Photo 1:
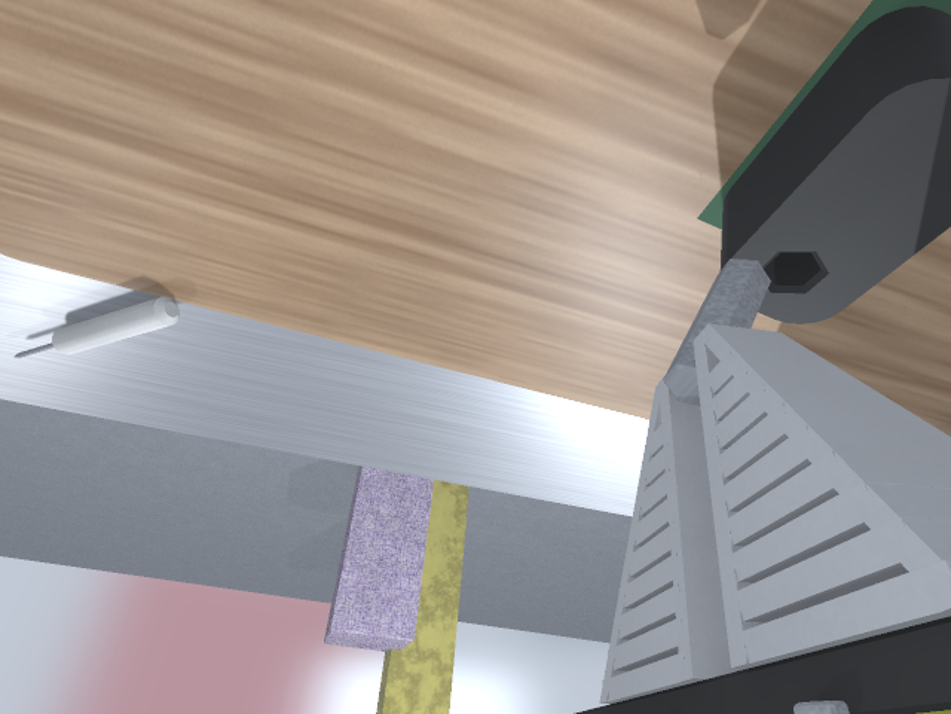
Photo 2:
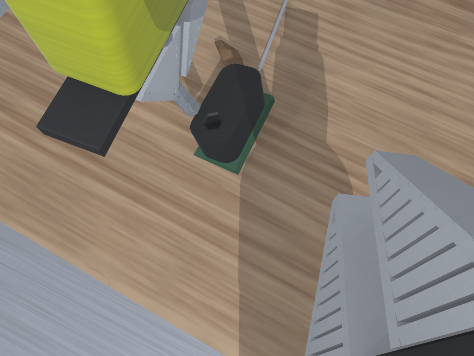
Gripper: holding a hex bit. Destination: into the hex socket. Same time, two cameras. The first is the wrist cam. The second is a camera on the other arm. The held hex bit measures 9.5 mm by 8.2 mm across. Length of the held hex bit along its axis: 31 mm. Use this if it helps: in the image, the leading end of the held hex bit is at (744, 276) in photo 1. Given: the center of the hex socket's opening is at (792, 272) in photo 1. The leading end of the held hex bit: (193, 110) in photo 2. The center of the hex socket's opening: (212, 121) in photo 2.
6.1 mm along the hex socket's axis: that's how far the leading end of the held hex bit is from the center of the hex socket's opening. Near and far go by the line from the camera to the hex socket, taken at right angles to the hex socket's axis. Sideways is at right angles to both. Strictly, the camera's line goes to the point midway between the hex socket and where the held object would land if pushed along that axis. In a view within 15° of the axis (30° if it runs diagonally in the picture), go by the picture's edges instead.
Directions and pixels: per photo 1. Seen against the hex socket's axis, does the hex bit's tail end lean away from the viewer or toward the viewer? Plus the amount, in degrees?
toward, 9°

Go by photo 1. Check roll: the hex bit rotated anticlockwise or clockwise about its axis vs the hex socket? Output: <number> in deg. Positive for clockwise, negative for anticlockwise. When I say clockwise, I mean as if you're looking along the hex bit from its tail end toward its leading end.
-5

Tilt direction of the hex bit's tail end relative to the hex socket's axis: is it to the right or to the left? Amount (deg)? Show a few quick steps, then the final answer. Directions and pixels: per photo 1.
Leading end at (744, 276)
30 mm back along its center line: (693, 383)
If it were straight, that would be at (743, 407)
The difference has a component of 47.8 px to the left
At about 6.79 px/mm, that's 47.8 / 6.79 = 7.0 mm
Its tail end leans asin(7.0 / 30) = 13° that way, so its leading end points to the right
=> left, 13°

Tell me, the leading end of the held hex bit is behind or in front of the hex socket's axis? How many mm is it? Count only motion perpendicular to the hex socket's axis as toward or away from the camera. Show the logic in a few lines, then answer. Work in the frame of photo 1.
Photo 1: leading end at (744, 276), hex socket at (792, 272)
Photo 2: leading end at (193, 110), hex socket at (212, 121)
Let g be the gap along the axis, d the offset away from photo 1's camera, and s the offset to the right in photo 1
s ≈ -8.3 mm
In photo 1 it looks -0.3 mm out along the axis: 0.68 g + 0.73 d + 0.03 s = -0.3
In photo 2 it looks 9.2 mm out along the axis: 0.59 g - 0.8 d - 0.13 s = 9.2
Solving: g = 6.0 mm, d = -5.7 mm
=> in front, 5.7 mm
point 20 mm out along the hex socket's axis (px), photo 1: (797, 351)
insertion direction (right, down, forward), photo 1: [0.26, -0.76, 0.59]
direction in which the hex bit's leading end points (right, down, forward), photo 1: [0.52, -0.64, 0.57]
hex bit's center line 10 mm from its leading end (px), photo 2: (183, 98)
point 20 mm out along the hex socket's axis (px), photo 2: (203, 98)
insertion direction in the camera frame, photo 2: [0.18, 0.40, 0.90]
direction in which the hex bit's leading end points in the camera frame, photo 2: [0.43, 0.46, 0.78]
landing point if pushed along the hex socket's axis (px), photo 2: (196, 117)
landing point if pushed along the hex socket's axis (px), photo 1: (744, 254)
